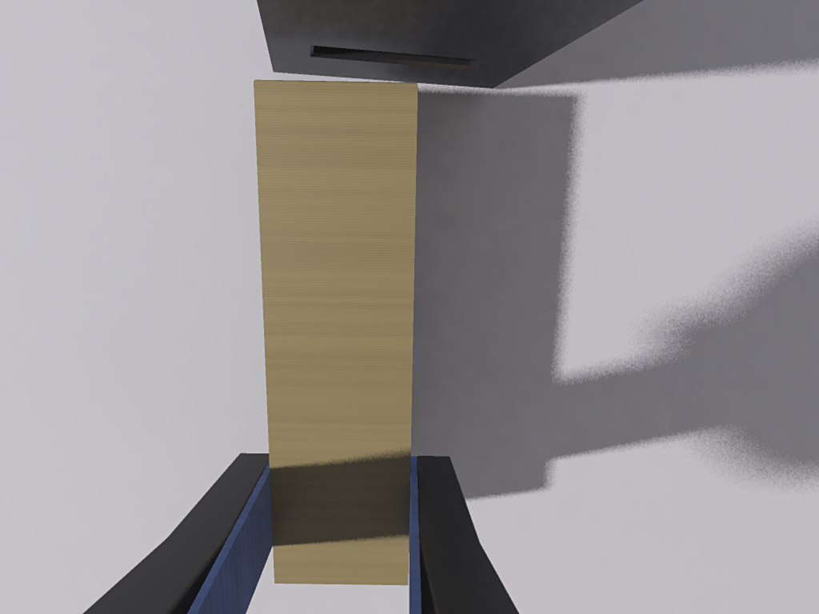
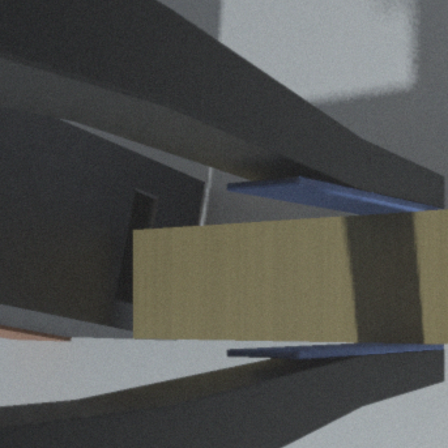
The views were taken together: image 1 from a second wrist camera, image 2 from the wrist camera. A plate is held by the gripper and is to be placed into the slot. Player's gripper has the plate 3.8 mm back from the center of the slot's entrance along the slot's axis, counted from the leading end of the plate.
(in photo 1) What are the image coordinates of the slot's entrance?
(396, 58)
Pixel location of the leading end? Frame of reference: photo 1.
(337, 83)
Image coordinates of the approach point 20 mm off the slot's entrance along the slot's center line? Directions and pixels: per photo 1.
(393, 210)
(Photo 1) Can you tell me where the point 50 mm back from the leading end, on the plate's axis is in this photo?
(341, 436)
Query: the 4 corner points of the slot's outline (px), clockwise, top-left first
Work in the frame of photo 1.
(314, 46), (480, 60), (469, 69), (313, 56)
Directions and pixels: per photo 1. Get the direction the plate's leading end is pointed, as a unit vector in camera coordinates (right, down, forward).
[0.02, -0.98, -0.20]
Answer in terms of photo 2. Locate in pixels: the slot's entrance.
(137, 246)
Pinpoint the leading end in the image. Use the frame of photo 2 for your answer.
(141, 284)
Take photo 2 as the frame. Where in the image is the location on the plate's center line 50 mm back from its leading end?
(343, 279)
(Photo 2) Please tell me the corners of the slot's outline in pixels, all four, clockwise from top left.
(137, 191), (156, 198), (137, 302), (116, 297)
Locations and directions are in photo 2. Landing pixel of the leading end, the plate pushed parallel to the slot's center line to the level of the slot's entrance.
(127, 285)
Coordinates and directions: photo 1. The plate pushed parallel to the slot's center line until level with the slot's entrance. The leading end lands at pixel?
(337, 52)
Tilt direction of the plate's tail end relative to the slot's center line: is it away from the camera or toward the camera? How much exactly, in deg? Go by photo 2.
0°
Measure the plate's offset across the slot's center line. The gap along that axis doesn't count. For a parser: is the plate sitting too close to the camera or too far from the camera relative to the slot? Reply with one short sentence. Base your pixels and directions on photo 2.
It is too close to the camera.
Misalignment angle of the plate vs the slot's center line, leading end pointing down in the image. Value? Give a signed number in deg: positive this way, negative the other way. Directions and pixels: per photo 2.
1
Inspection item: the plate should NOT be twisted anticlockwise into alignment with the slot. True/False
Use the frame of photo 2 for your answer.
True
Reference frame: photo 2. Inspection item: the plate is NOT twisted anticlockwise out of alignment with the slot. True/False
False
